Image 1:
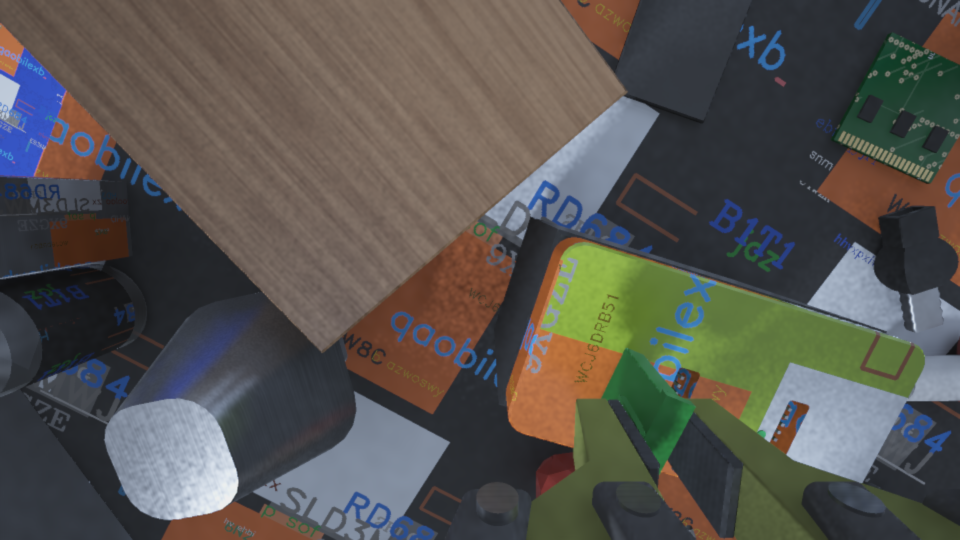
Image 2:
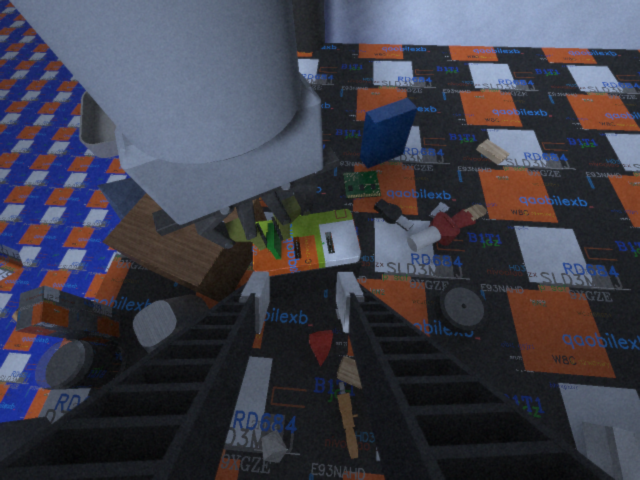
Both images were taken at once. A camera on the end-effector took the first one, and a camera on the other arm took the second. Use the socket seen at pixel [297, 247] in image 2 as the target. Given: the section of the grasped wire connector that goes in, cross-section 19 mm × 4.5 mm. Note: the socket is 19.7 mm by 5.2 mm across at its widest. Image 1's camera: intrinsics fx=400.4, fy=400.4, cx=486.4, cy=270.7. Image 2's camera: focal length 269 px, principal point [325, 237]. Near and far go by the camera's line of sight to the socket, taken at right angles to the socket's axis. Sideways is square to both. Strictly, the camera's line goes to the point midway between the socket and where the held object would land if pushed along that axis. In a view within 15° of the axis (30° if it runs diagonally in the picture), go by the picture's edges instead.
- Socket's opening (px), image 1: [673, 408]
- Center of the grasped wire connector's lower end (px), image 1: [616, 388]
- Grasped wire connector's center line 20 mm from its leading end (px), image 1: [644, 439]
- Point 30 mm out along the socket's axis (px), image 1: [763, 510]
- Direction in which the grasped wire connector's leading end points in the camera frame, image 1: [0.07, -0.16, 0.98]
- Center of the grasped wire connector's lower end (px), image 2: [278, 248]
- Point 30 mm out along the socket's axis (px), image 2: [292, 229]
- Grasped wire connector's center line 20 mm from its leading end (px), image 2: [272, 237]
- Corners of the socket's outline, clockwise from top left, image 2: [292, 237], [298, 236], [301, 258], [295, 259]
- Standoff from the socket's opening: 0.6 mm
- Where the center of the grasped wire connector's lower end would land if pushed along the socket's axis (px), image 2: [278, 249]
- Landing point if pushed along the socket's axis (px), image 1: [615, 386]
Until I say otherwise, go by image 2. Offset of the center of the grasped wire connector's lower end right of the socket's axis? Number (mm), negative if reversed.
-14.1
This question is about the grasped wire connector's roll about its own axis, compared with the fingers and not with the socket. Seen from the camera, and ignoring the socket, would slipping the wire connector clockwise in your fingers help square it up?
No
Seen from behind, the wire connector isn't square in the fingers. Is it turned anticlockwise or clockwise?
clockwise
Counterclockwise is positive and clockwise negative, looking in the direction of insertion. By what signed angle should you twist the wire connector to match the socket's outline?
+4°
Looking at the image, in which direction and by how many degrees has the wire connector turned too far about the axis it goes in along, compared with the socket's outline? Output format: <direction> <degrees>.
clockwise 4
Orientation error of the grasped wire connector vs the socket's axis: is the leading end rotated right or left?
Right
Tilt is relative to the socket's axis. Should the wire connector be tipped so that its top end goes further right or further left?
right
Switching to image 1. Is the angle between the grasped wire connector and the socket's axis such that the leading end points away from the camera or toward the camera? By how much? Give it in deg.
Away, 3°
